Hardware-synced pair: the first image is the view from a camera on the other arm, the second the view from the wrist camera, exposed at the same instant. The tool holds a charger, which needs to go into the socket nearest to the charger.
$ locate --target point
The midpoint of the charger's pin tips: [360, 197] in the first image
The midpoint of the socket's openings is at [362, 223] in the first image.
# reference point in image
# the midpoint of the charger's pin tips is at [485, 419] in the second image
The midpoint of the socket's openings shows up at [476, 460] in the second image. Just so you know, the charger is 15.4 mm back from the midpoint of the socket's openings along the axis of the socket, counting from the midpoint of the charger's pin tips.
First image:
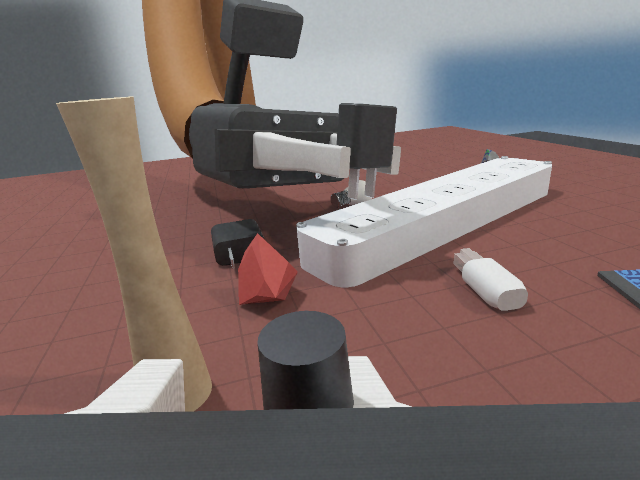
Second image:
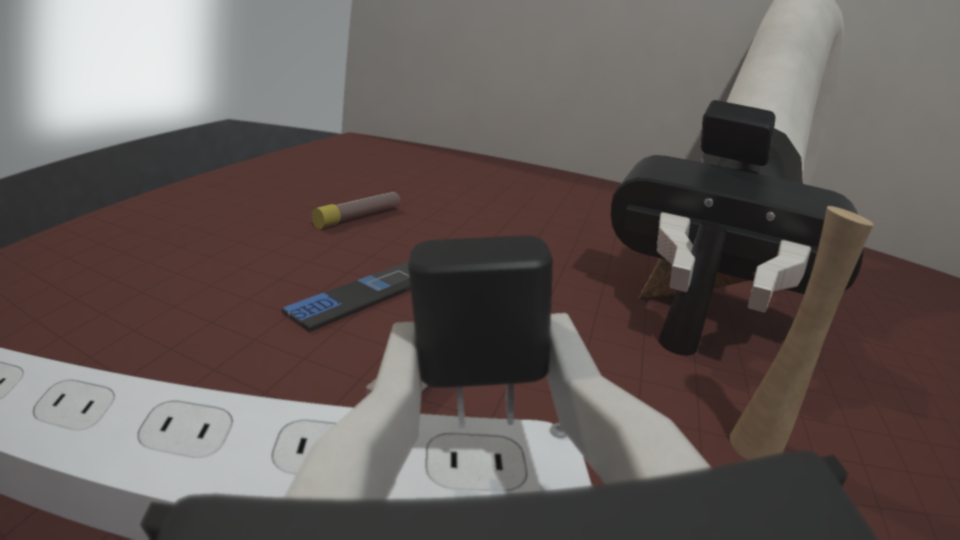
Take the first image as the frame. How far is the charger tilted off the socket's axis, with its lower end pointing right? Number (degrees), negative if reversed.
-6
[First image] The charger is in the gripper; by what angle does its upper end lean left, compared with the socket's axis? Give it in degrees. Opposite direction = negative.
-6
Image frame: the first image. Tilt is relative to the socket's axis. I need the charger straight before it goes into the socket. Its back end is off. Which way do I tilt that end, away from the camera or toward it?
Toward the camera.
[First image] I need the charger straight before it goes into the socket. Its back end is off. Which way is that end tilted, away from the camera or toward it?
Away from the camera.
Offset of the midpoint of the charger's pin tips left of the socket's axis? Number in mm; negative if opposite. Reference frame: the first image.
0.3
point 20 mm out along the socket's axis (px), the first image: [361, 189]
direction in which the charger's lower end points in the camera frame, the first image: [-0.05, 0.95, 0.30]
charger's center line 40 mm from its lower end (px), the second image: [480, 285]
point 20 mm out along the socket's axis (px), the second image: [485, 407]
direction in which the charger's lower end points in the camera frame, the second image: [0.03, 0.91, 0.42]
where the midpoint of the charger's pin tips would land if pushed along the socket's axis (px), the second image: [478, 460]
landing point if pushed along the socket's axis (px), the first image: [361, 223]
